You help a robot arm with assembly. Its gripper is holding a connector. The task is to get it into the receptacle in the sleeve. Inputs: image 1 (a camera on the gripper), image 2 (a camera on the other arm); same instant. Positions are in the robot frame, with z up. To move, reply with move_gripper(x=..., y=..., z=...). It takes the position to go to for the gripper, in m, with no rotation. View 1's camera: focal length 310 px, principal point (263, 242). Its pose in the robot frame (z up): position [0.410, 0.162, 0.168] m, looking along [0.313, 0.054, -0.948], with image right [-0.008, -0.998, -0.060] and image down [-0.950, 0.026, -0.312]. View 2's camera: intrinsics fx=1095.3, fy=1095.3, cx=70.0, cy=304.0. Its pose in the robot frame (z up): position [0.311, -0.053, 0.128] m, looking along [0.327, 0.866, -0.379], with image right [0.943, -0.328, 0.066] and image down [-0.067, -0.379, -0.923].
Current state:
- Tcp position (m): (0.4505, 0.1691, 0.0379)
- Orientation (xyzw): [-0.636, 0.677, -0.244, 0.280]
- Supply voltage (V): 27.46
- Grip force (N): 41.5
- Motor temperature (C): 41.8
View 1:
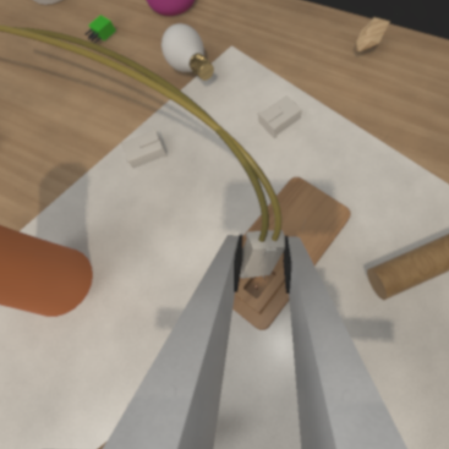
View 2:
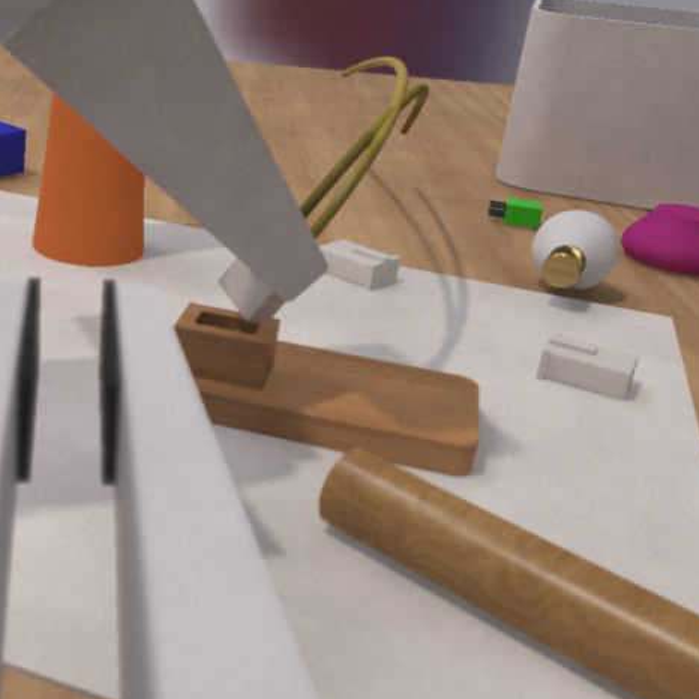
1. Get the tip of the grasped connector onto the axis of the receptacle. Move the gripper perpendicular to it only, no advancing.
move_gripper(x=0.4457, y=0.1665, z=0.0379)
